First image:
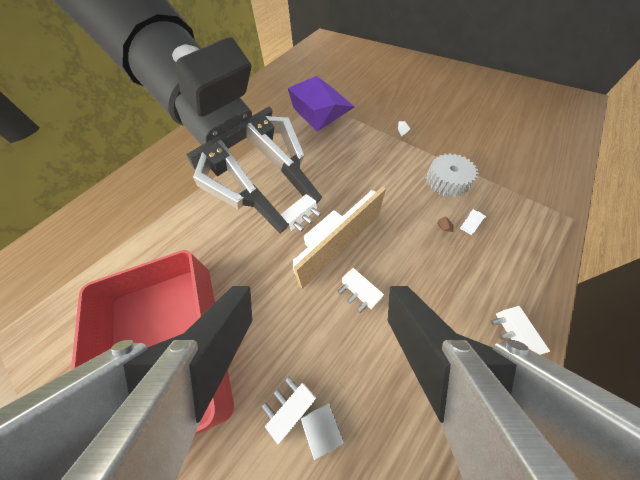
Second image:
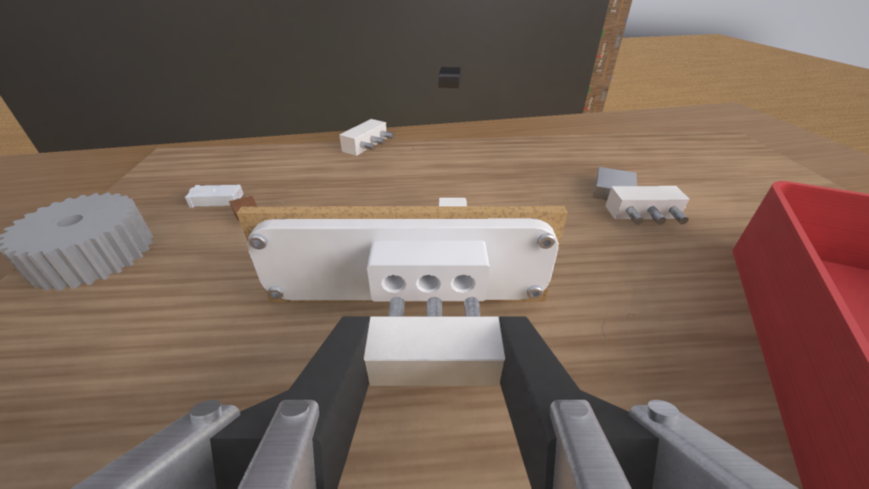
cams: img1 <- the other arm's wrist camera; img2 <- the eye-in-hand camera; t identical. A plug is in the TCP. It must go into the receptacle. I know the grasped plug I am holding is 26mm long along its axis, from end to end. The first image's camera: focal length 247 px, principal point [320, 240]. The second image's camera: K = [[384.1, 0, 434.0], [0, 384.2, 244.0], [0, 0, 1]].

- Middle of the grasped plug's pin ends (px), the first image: [311, 222]
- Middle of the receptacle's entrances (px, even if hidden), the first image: [320, 227]
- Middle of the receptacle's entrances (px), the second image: [428, 283]
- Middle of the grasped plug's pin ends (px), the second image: [434, 301]
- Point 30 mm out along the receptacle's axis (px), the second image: [427, 357]
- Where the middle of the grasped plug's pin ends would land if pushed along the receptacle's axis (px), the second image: [434, 280]
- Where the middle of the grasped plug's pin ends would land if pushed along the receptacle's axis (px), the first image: [318, 227]
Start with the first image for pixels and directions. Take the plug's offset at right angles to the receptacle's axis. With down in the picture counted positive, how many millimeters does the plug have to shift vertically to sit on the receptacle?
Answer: -1.3 mm
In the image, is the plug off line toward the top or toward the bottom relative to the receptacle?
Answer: Toward the bottom
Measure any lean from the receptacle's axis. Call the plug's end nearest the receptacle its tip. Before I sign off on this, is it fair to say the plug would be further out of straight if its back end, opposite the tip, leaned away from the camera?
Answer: Yes
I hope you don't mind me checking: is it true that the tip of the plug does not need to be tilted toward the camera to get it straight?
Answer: Yes
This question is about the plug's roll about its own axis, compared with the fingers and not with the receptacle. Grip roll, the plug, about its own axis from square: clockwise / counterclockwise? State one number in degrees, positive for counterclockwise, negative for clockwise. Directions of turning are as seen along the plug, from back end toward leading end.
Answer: 0
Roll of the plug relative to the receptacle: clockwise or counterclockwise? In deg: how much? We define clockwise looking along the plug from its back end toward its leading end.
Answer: 0°
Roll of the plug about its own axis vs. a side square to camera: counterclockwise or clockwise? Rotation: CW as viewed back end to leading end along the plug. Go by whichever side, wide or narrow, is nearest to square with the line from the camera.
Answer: Counterclockwise
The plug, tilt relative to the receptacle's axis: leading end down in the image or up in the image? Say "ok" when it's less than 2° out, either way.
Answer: ok
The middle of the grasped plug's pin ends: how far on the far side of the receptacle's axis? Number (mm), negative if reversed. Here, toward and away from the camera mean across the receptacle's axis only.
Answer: -2.1
